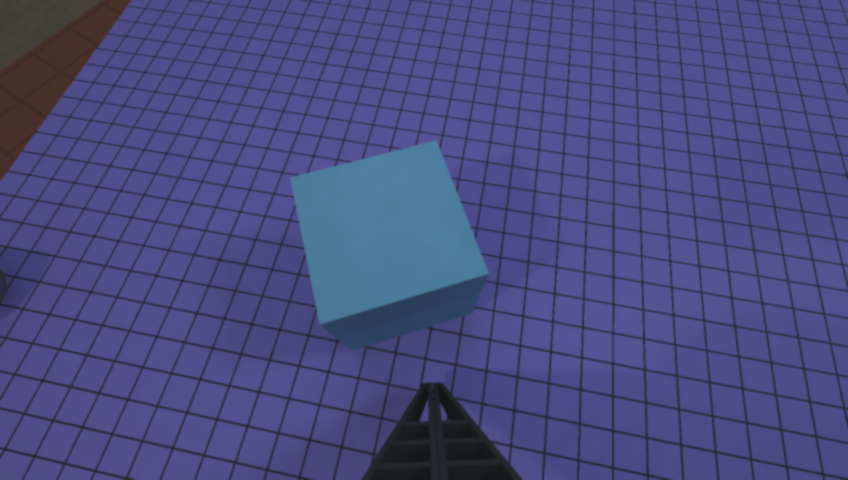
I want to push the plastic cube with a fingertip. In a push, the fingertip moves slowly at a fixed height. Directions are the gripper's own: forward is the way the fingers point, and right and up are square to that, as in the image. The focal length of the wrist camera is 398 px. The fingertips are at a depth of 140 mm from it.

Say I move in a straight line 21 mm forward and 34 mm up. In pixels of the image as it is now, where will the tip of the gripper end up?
(428, 282)

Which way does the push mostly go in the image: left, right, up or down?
up

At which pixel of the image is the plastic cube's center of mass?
(390, 253)

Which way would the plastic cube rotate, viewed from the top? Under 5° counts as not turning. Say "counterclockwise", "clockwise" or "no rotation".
counterclockwise
